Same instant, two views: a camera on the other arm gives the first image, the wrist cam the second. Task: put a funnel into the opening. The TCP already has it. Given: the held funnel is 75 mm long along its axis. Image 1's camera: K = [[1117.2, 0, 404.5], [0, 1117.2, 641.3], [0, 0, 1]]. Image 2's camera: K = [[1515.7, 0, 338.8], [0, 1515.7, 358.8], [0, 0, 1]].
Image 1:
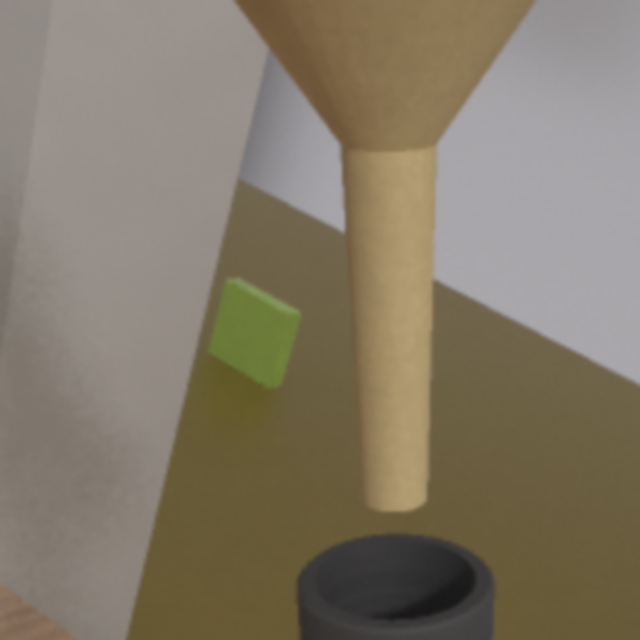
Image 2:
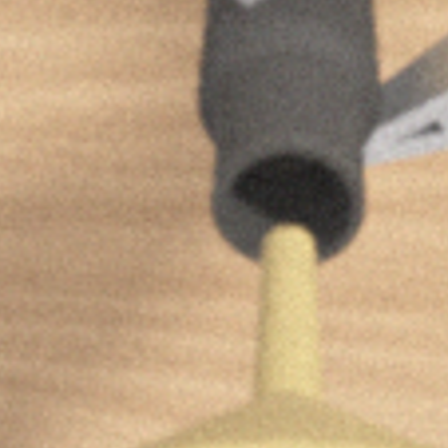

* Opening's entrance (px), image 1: [395, 577]
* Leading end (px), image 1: [394, 497]
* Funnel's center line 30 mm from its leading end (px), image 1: [387, 97]
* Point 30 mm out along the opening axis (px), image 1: [389, 214]
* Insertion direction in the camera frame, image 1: [0.01, 0.84, 0.55]
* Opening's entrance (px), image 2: [288, 208]
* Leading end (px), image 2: [288, 248]
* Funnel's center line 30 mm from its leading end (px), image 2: [287, 439]
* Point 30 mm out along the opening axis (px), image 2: [287, 384]
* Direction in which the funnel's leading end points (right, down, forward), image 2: [-0.02, -0.63, 0.77]
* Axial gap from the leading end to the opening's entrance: 7.6 mm
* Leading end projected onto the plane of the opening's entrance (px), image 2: [288, 208]
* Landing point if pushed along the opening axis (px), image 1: [395, 577]
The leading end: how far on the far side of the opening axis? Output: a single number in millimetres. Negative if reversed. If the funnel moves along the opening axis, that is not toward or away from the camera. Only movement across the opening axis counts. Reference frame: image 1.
0.0
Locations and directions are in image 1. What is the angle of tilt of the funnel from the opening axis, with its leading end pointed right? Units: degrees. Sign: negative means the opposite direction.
0
